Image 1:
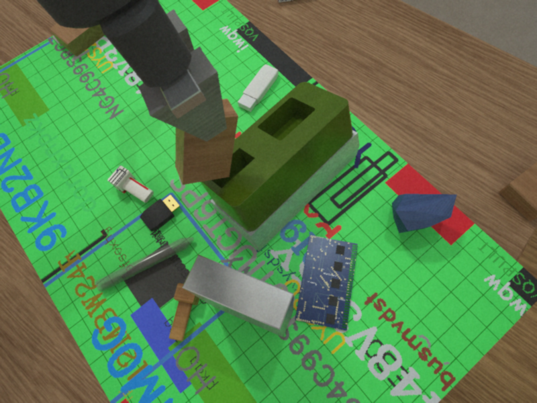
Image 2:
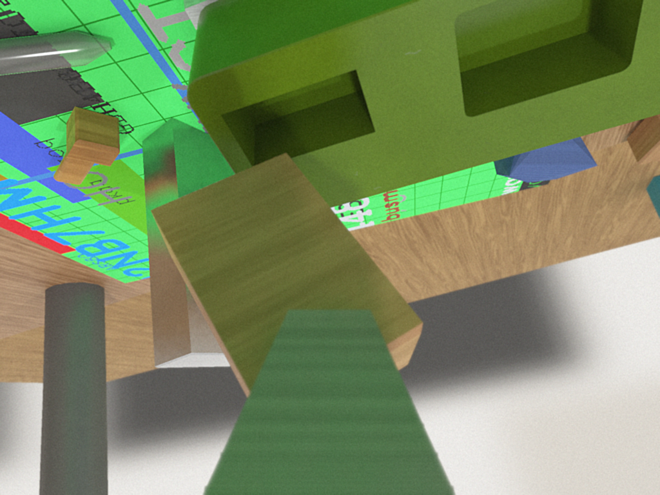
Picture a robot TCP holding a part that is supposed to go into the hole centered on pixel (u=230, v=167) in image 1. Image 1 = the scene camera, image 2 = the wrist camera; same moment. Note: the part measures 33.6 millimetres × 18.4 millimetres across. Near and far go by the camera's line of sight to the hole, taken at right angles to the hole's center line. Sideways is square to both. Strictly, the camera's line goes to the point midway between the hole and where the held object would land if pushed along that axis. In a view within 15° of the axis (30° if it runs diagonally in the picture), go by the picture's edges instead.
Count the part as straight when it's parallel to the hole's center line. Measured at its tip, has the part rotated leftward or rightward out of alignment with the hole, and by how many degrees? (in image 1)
Leftward, 27°

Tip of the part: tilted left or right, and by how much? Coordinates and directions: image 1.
Left by 27°

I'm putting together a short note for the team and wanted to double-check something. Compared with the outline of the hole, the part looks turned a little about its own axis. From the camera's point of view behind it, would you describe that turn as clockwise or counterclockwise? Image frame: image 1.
Clockwise

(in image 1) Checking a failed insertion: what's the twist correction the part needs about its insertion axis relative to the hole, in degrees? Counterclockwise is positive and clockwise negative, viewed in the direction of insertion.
18°

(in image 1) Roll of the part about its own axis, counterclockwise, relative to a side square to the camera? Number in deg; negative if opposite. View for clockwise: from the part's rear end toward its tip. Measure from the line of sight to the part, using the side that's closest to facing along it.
21

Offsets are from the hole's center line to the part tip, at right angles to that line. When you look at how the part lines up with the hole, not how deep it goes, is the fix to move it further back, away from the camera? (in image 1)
Yes

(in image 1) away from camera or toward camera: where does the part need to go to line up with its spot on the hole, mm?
away from camera, 8 mm

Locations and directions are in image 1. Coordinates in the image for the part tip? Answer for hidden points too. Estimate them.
(202, 173)

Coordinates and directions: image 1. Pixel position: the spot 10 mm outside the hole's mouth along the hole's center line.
(226, 159)

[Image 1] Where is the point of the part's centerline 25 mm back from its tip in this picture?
(204, 145)

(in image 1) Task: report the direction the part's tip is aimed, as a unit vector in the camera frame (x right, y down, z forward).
[-0.18, 0.67, 0.72]

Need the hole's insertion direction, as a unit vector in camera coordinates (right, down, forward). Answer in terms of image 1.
[0.28, 0.56, 0.78]

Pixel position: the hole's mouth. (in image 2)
(300, 123)

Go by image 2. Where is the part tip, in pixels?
(225, 202)

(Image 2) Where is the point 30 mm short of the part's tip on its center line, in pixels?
(286, 294)

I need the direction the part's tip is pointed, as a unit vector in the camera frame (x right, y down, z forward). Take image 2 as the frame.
[-0.54, -0.70, 0.47]

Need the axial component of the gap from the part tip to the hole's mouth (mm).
17 mm

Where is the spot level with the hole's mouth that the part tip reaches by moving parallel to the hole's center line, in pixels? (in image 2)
(228, 155)

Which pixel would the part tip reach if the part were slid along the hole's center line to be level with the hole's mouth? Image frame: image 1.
(211, 187)

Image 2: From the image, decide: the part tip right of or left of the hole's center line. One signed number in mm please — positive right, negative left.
-19
